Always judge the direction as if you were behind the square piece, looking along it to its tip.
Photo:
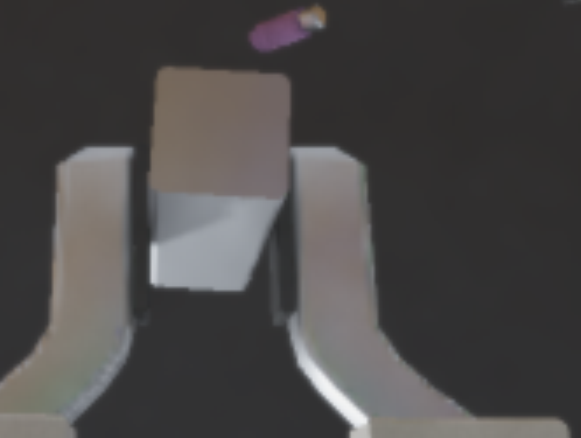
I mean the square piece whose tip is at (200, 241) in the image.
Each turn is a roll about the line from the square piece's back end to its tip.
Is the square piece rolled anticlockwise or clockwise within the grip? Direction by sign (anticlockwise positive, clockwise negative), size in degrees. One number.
-4
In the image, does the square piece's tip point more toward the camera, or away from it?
away
